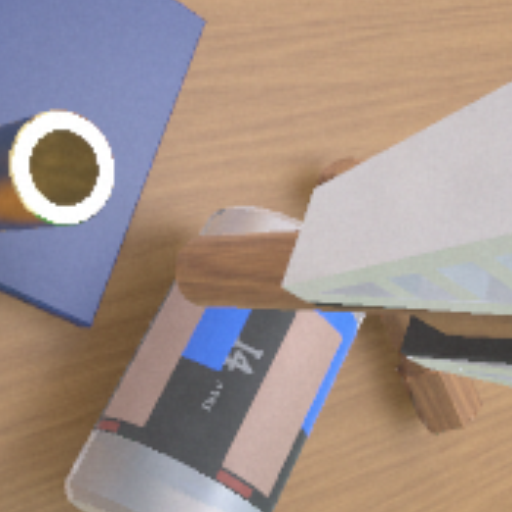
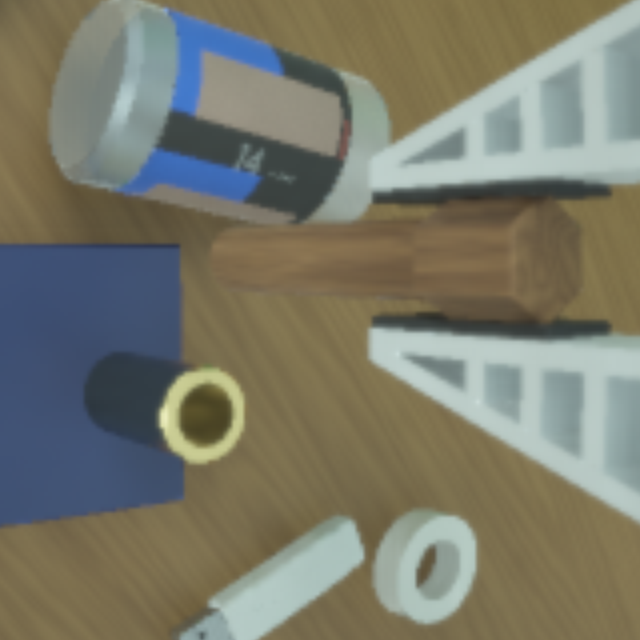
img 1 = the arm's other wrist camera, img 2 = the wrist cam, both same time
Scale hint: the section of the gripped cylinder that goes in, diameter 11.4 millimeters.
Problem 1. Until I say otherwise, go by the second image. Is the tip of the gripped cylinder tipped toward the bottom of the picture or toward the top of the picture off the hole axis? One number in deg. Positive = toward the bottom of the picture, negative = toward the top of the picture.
0

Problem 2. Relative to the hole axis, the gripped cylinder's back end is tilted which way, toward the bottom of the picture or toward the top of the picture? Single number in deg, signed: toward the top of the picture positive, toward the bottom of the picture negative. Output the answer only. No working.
0

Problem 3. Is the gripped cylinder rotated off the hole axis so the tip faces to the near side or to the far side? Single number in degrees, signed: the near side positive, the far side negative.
0
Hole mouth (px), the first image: (64, 167)
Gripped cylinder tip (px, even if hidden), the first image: (199, 271)
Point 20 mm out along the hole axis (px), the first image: (132, 154)
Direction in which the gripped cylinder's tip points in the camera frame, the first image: [-0.61, 0.00, 0.79]
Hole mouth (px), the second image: (206, 415)
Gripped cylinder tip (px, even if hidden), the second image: (232, 259)
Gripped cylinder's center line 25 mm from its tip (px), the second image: (321, 259)
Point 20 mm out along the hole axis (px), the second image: (272, 432)
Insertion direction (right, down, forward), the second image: [-0.61, 0.00, 0.79]
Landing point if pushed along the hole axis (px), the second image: (228, 259)
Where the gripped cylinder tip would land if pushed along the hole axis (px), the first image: (194, 271)
